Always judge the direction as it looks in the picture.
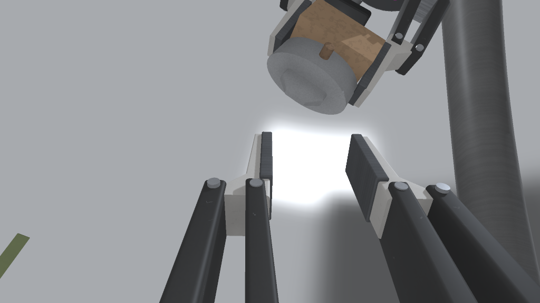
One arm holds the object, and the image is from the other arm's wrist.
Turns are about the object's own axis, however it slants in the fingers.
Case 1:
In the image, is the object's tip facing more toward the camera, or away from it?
toward
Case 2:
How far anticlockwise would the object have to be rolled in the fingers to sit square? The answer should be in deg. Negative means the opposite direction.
4
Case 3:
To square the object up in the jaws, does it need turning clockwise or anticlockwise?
anticlockwise
